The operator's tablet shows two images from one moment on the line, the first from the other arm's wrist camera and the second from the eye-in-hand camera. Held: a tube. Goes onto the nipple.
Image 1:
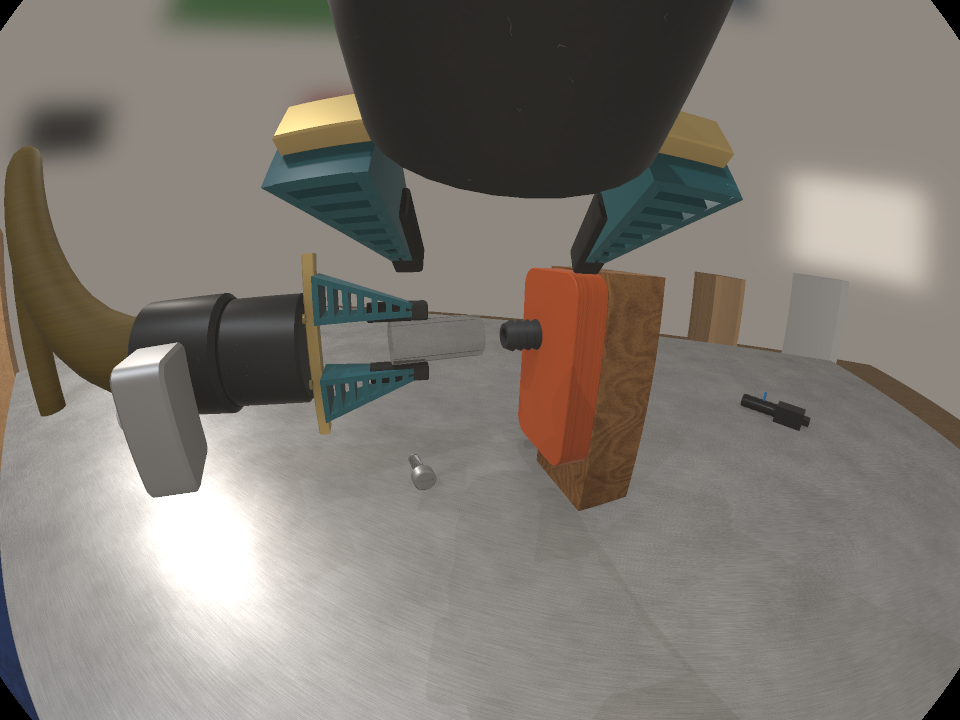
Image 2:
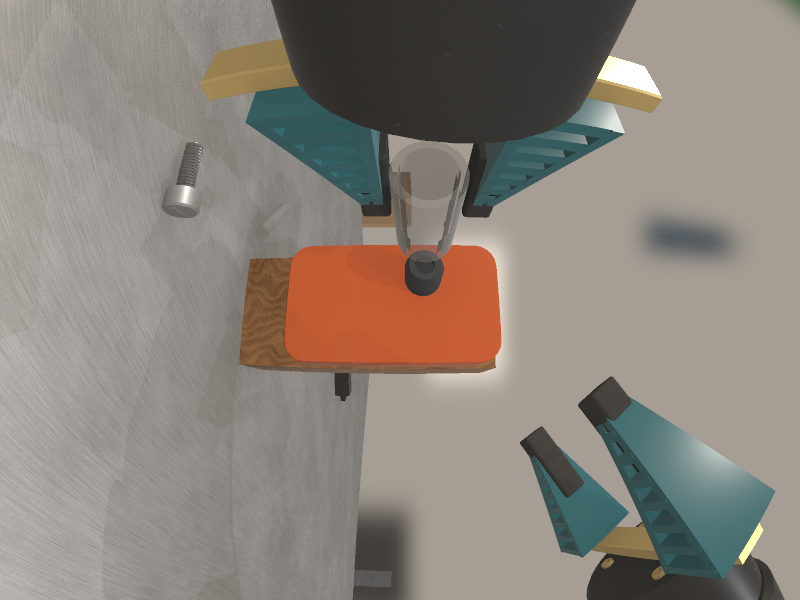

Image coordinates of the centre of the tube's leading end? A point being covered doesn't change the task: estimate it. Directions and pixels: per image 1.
[478, 334]

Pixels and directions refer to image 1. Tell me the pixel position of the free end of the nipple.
[503, 335]

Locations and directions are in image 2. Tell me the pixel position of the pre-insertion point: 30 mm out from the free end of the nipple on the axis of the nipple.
[429, 234]

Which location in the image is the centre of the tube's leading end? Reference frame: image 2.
[424, 235]

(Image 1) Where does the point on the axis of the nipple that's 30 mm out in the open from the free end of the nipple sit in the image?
[450, 338]

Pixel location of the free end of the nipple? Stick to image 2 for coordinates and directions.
[424, 264]

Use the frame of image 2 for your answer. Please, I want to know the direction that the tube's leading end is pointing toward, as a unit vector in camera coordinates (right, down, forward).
[0.02, 0.20, 0.98]

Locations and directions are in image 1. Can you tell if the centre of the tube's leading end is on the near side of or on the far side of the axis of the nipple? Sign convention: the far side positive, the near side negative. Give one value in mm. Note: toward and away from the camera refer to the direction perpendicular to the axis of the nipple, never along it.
8

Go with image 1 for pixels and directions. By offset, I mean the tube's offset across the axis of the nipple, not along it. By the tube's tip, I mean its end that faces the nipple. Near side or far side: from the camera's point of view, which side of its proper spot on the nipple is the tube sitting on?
Far side

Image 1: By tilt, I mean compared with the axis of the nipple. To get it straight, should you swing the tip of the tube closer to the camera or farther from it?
closer

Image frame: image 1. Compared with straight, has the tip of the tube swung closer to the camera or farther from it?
farther

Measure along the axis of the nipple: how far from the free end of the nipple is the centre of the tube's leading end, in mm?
12 mm

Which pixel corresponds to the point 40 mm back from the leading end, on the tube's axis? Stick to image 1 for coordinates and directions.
[407, 341]

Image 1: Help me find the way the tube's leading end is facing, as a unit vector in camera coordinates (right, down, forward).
[0.94, -0.11, 0.33]

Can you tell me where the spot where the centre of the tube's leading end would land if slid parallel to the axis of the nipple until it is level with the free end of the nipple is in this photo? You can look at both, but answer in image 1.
[498, 333]

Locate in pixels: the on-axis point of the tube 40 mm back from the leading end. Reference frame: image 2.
[428, 188]

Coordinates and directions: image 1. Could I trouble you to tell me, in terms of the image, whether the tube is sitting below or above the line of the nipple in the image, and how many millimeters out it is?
Above, 1 mm

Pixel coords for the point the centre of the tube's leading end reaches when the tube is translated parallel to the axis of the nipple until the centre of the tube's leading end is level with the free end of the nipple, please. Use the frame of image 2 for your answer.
[423, 247]

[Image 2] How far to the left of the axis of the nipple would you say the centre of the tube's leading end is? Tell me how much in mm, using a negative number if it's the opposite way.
2
